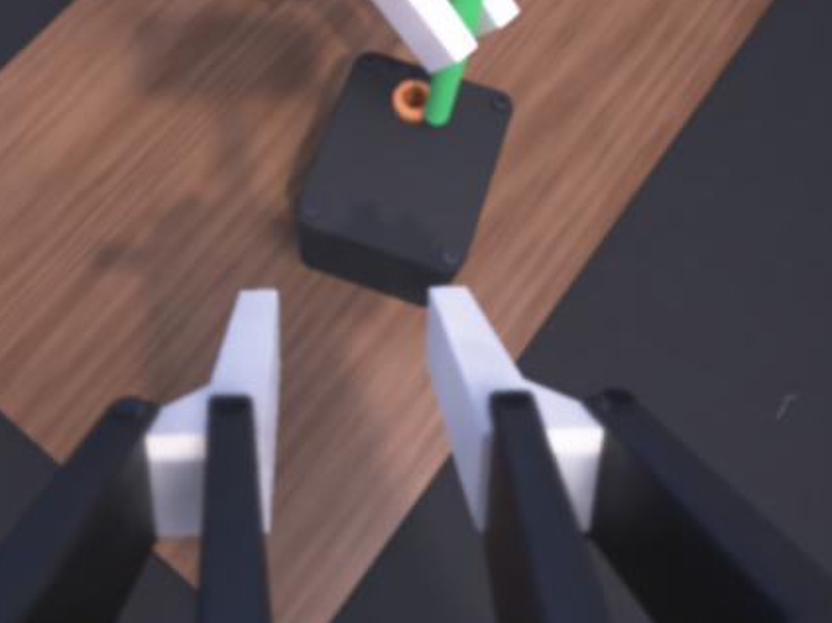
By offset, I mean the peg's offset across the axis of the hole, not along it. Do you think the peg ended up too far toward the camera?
Yes

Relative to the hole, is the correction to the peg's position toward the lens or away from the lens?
Away from the lens

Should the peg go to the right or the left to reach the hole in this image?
The left

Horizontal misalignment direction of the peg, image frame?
right
